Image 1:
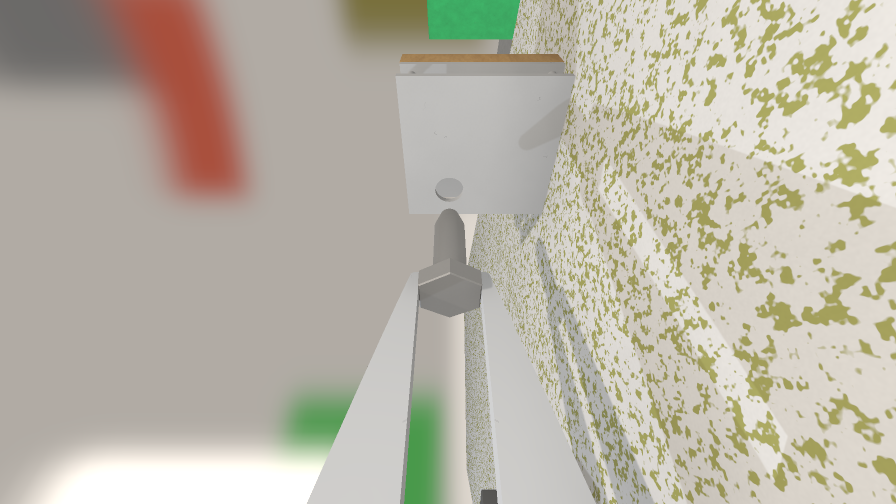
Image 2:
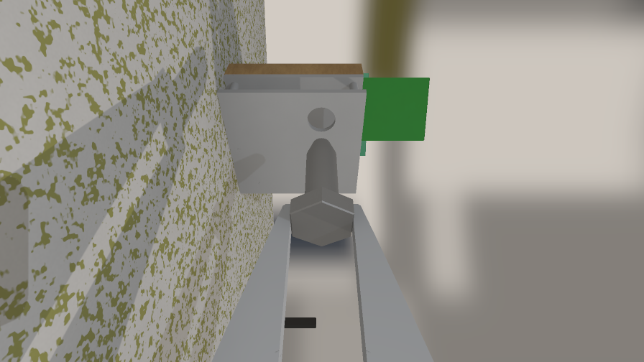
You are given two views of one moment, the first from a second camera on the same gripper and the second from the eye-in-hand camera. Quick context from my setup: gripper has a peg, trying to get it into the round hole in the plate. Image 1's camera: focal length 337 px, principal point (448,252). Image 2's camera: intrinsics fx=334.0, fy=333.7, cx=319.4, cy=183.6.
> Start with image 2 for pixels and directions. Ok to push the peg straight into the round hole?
Yes. It's lined up and straight, so push it straight in.
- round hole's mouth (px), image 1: (449,190)
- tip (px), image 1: (449,215)
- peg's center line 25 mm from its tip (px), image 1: (449,248)
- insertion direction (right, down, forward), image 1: [0.00, -0.69, 0.72]
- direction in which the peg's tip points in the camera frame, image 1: [0.00, -0.69, 0.72]
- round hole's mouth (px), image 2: (321,119)
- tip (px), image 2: (321,145)
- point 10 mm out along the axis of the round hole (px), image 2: (321,129)
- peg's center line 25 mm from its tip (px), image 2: (321,177)
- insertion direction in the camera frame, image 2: [0.00, -0.69, 0.72]
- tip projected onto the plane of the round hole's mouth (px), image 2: (321,119)
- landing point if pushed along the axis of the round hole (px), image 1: (449,190)
